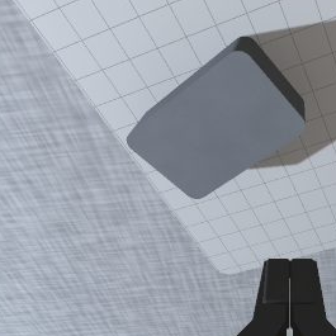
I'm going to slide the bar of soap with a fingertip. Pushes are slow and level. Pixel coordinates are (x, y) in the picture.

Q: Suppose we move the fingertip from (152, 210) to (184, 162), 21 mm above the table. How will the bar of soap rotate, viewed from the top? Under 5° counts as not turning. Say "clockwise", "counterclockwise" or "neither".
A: neither
